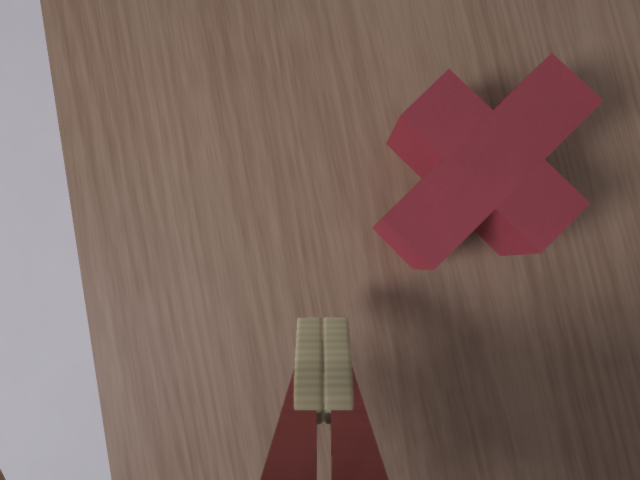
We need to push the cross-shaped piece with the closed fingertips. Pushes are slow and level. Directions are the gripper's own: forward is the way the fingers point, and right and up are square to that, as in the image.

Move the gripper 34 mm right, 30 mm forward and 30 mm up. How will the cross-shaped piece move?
It slides, and turns clockwise by about 5° (seen from above).

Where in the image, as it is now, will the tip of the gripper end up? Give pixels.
[433, 181]

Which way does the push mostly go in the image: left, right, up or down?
up

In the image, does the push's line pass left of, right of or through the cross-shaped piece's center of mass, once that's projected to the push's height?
Left of it
